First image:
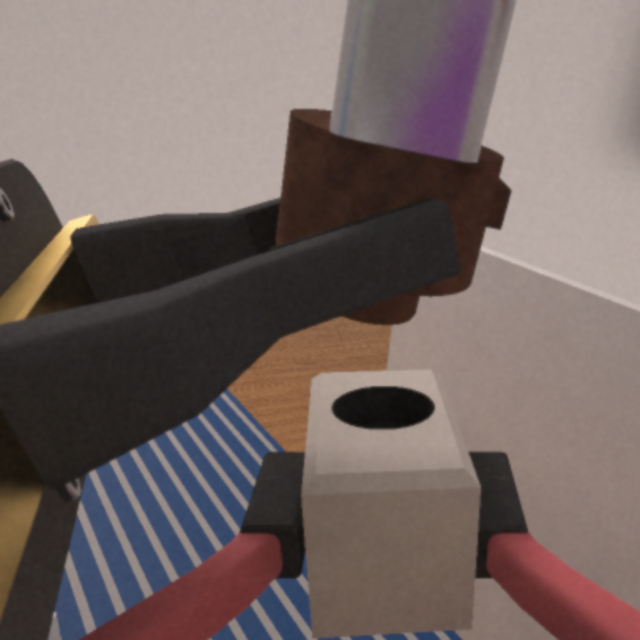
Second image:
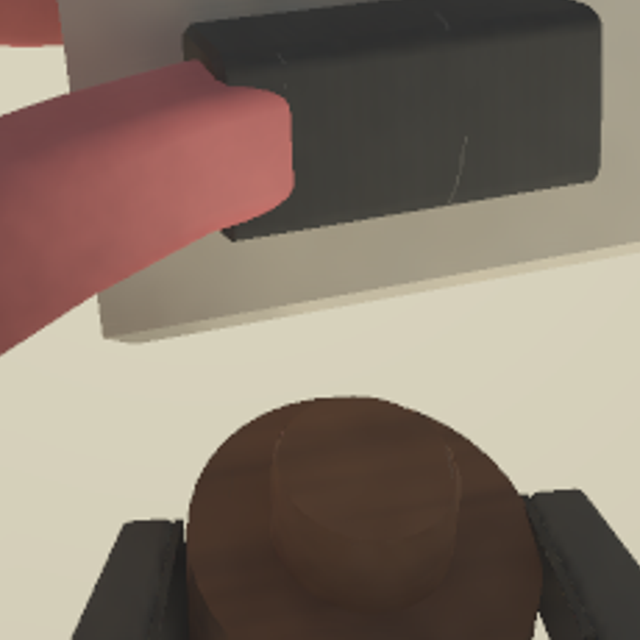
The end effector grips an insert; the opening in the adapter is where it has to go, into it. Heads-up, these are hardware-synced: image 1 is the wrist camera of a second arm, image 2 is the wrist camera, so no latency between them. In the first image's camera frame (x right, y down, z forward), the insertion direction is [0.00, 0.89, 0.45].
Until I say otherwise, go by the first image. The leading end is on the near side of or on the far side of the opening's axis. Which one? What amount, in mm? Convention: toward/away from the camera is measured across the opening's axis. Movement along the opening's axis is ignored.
4.7 mm to the near side
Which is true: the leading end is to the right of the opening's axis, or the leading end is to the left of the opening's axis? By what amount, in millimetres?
2.5 mm left
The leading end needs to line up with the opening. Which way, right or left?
Right
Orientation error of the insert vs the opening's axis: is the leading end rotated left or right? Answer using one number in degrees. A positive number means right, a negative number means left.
-11
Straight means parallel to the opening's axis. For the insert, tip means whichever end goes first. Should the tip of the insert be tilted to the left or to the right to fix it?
The tip should be tilted to the right.
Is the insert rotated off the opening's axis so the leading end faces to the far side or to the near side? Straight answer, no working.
Far side
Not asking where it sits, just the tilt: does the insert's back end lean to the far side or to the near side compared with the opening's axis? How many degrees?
3° to the near side
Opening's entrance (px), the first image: [383, 406]
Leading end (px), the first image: [366, 306]
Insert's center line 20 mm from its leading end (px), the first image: [390, 176]
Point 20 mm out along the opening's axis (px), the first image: [382, 297]
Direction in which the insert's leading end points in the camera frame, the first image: [-0.20, 0.85, 0.48]
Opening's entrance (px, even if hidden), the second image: [391, 223]
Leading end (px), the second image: [365, 462]
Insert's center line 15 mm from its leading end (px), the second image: [356, 587]
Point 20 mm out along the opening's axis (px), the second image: [406, 433]
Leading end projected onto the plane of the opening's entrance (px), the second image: [348, 246]
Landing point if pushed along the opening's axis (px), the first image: [369, 418]
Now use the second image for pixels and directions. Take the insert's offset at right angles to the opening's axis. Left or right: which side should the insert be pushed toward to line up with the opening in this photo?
right
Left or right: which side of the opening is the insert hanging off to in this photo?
left
